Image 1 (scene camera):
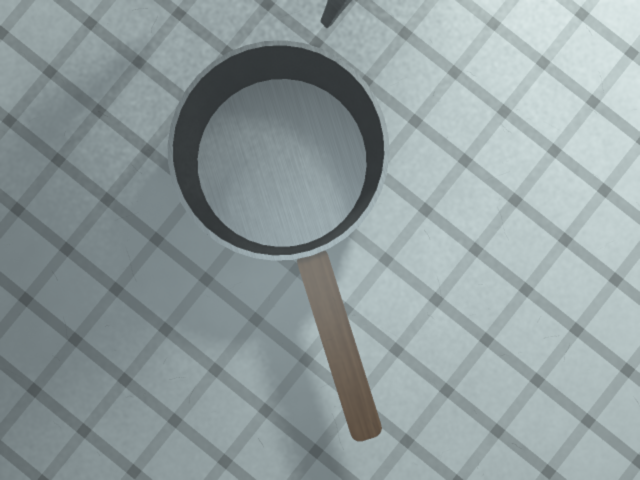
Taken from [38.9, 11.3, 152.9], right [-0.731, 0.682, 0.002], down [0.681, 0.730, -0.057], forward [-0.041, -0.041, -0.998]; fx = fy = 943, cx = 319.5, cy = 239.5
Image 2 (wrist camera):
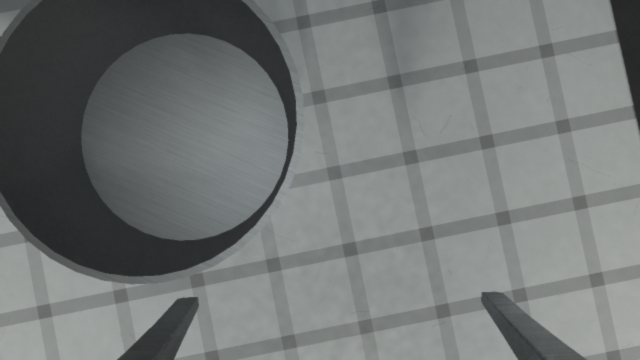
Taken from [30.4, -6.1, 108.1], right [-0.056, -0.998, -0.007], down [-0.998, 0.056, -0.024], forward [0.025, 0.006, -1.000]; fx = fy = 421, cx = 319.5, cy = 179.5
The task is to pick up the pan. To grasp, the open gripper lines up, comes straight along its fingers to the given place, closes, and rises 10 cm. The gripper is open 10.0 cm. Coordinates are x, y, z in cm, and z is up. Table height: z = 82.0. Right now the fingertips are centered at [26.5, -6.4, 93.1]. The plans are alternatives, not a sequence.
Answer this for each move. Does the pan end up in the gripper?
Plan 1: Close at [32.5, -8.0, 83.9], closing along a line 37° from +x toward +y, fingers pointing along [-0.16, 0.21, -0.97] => No
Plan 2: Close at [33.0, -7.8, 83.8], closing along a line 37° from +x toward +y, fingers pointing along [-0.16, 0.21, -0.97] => No
